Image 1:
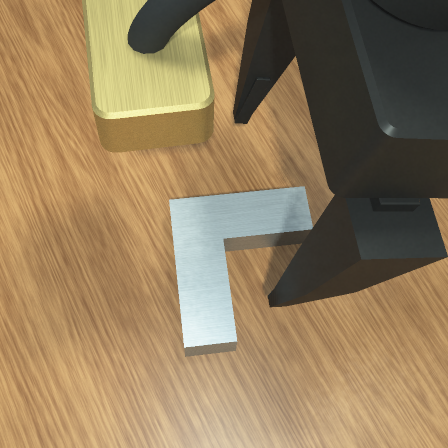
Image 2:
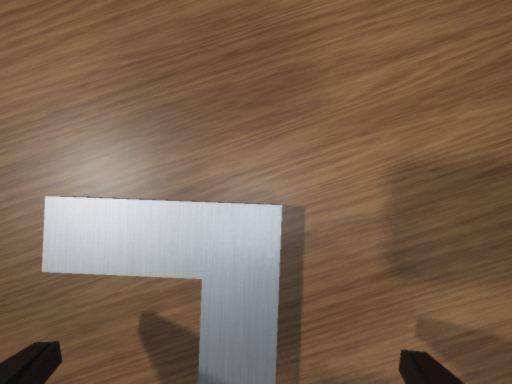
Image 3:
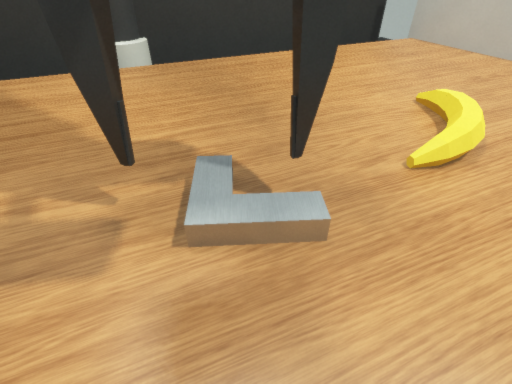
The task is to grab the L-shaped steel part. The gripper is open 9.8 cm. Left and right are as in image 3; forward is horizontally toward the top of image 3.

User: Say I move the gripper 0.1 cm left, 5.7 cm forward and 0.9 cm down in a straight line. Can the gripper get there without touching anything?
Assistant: Yes.
